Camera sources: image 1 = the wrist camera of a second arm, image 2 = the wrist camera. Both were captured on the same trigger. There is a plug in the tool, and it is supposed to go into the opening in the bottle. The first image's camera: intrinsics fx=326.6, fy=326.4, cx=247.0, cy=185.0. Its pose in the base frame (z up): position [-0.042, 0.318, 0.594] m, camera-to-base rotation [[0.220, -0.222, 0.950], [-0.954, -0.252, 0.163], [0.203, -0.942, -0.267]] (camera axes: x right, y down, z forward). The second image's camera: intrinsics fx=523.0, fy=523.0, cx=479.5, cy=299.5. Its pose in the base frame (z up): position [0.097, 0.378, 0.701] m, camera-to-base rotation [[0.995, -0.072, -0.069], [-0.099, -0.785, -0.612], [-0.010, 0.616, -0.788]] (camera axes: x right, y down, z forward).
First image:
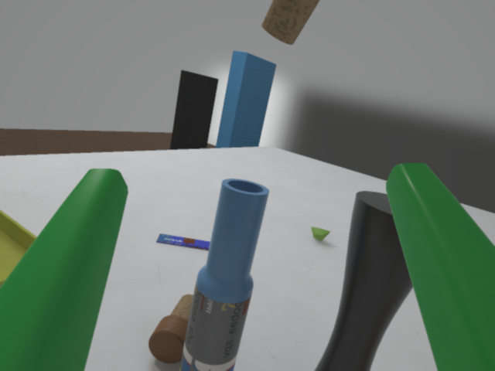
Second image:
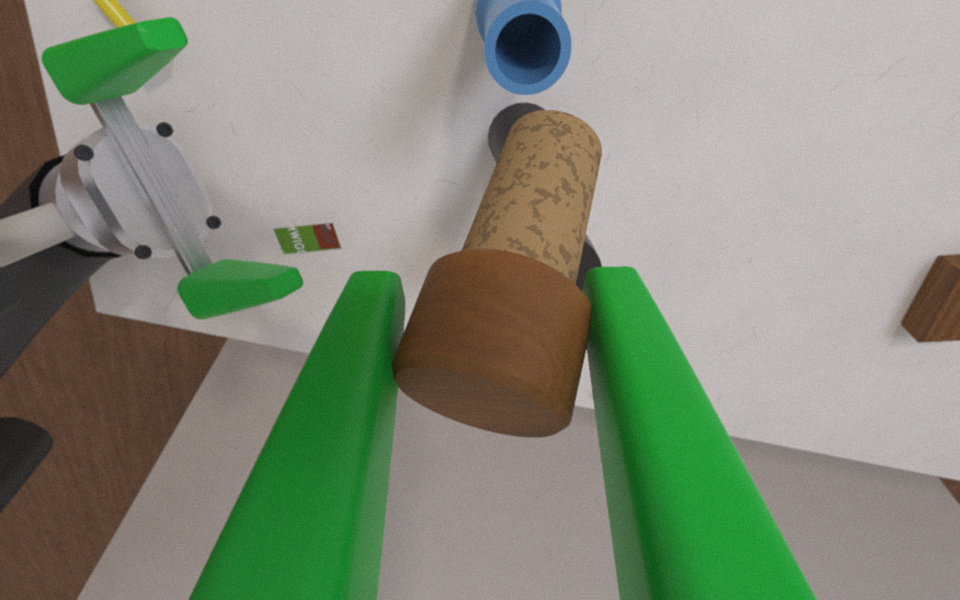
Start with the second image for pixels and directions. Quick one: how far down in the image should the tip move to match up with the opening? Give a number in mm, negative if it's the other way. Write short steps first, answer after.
Tip at [553, 148], opening at [527, 50]
Gap along the axis ≈ 67.5 mm
Pushed straight in, it lands at [527, 49]
Its miss has a component of 1.2 px up in the image
Scale that way ≈ 4.12 px/mm
Offset = 1.2 / 4.12 = 0.3 mm
Final answer: 0.3
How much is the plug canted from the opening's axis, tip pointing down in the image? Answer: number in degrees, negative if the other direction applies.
-23
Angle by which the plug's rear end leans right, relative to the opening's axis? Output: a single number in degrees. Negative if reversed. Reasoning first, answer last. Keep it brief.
Tip at [553, 148]
30 mm back along its center line: [506, 307]
If it were straight, that would be at [580, 249]
The difference has a component of 64.8 px left
At about 7.97 px/mm, that's 64.8 / 7.97 = 8.1 mm
Its rear end leans asin(8.1 / 30) = 16° that way, so its tip points right
Final answer: -16
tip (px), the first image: [277, 34]
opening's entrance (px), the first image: [245, 186]
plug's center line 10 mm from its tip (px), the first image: [290, 10]
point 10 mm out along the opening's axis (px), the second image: [530, 60]
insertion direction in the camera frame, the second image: [0.01, -0.62, 0.79]
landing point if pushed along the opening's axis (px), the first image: [245, 186]
